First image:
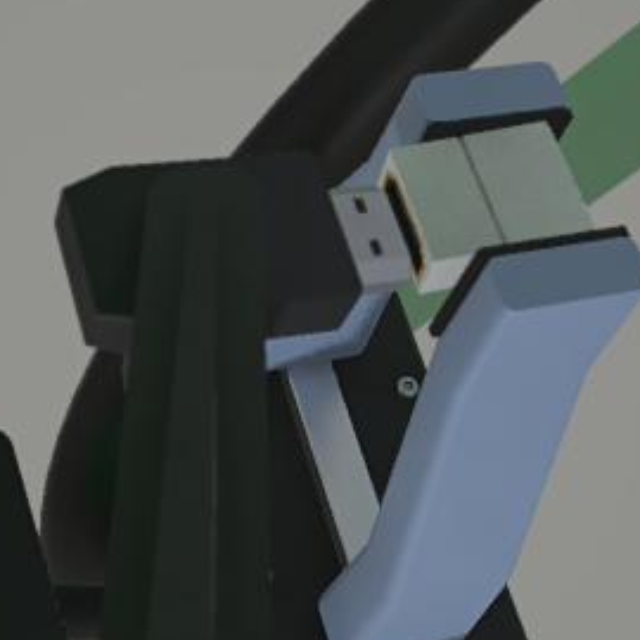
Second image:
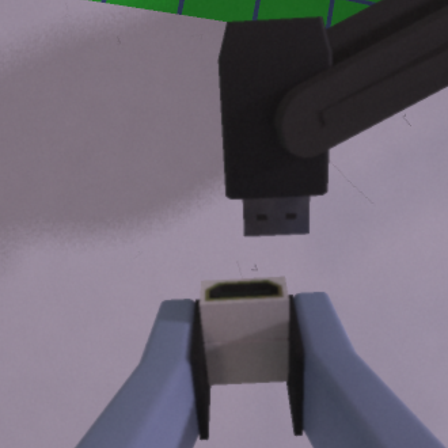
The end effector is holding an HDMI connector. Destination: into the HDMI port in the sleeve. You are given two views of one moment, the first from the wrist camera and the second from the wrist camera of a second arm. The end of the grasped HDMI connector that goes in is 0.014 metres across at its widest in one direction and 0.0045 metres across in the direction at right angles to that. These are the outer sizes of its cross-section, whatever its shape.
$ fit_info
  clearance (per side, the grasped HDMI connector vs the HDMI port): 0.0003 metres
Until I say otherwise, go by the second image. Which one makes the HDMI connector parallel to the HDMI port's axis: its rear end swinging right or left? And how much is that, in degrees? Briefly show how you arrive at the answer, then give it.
Leading end at (275, 232)
30 mm back along its center line: (274, 83)
If it were straight, that would be at (275, 88)
The difference has a component of 0.1 px right
At about 5.33 px/mm, that's 0.1 / 5.33 = 0.0 mm
Its rear end leans asin(0.0 / 30) = 0° that way
Final answer: 0 degrees
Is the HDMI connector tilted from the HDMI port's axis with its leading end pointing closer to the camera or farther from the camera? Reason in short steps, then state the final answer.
If it were straight, the HDMI connector would be seen about 61° from end-on
It's seen about 71° from end-on
Its rear end leans 71 - 61 = 10° farther from the camera, so its leading end points closer to the camera
Final answer: closer
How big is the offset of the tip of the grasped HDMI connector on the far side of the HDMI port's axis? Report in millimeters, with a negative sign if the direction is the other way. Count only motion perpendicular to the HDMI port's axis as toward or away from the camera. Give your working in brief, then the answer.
The second image: leading end at (275, 232), HDMI port at (243, 290)
The first image: leading end at (392, 233), HDMI port at (404, 221)
Let g be the gap along the axis, d the offset away from the second image's camera, and s the offset to the right in the second image
s ≈ 7.2 mm
In the second image it looks 12.2 mm out along the axis: 0.82 g + 0.57 d - 0.02 s = 12.2
In the first image it looks 1.7 mm out along the axis: 0.94 g - 0.31 d - 0.16 s = 1.7
Solving: g = 6.9 mm, d = 11.7 mm
Final answer: 11.7
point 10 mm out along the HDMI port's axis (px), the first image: (335, 235)
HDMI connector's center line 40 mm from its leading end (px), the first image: (81, 266)
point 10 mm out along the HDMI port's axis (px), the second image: (241, 248)
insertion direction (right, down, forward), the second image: [0.05, 0.79, 0.61]
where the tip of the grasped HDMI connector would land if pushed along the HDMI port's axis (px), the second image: (276, 259)
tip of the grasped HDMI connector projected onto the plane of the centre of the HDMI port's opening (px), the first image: (443, 223)
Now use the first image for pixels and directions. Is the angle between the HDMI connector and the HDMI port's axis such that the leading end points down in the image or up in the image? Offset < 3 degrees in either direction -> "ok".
down
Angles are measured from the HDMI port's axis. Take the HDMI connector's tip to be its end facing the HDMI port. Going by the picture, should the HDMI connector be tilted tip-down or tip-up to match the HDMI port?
tip-up
